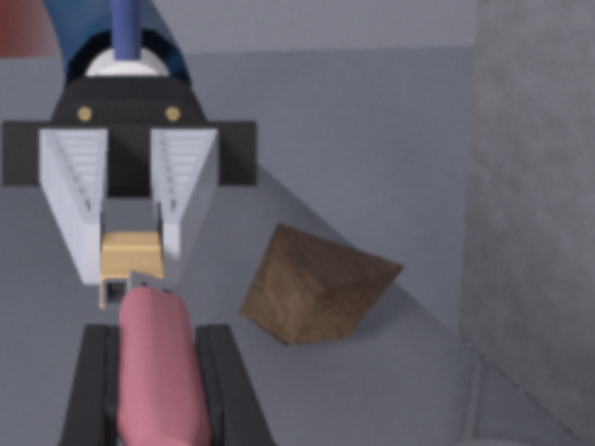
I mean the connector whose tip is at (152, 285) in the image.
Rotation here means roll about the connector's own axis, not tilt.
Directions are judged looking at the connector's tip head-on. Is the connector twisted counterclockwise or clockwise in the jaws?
Counterclockwise

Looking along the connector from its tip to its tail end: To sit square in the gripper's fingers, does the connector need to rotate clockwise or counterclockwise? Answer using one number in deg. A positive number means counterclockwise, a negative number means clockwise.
-17

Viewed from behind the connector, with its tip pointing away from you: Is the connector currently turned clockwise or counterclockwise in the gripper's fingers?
Clockwise
